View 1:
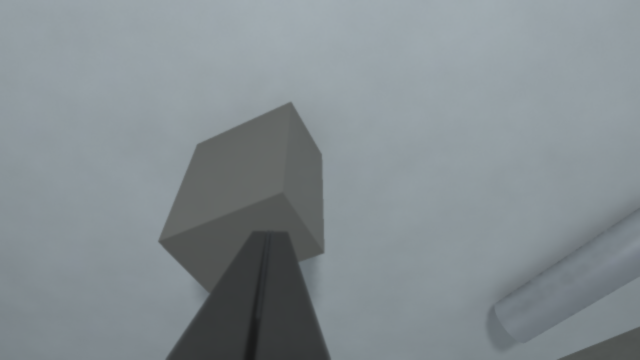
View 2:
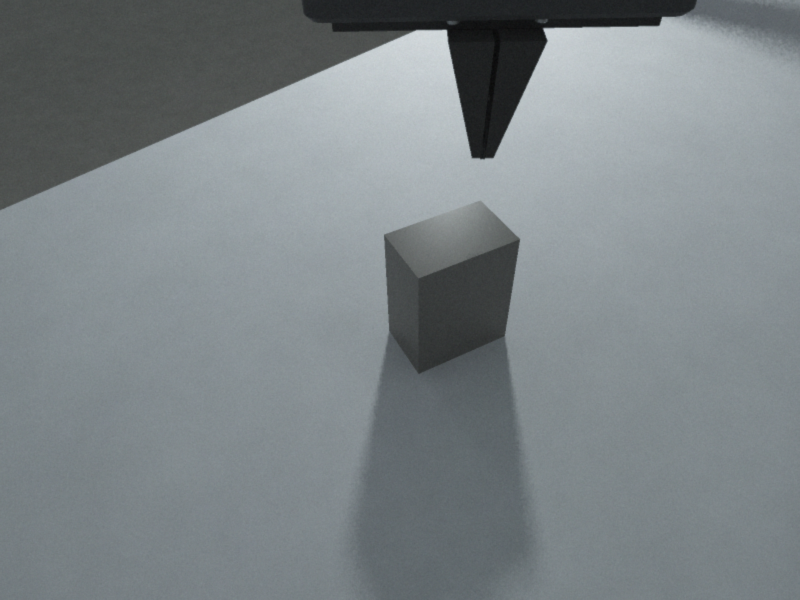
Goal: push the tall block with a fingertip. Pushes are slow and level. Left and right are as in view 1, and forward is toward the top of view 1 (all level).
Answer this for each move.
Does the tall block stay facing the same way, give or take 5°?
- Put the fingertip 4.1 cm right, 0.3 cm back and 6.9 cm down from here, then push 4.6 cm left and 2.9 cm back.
No
